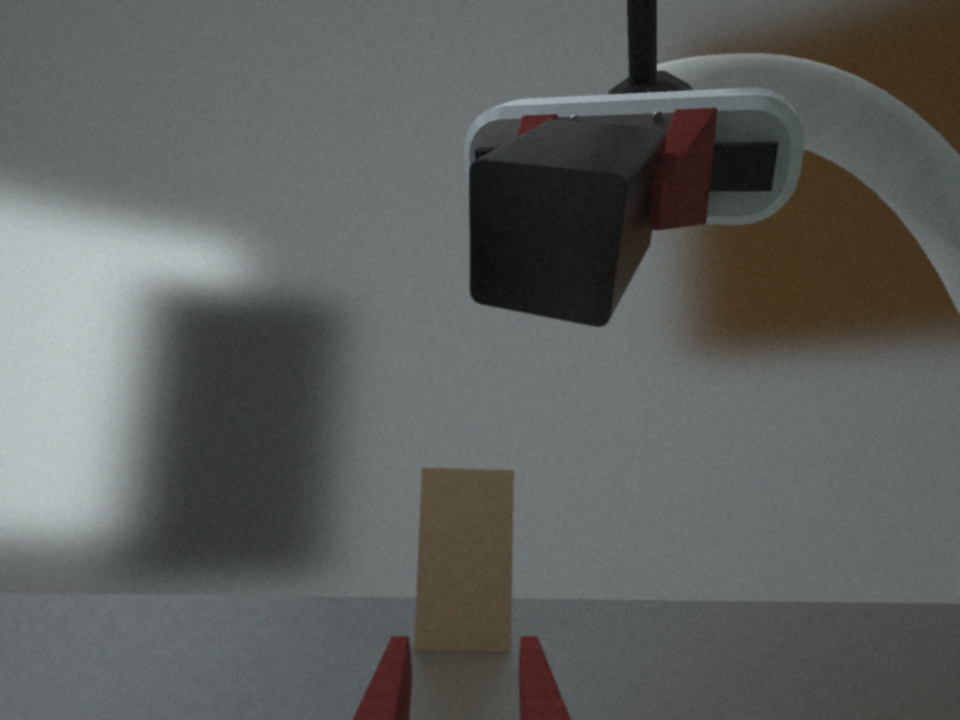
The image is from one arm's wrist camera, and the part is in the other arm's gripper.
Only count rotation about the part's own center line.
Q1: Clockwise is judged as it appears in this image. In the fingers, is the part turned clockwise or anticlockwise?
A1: clockwise
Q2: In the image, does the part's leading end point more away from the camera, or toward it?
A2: toward
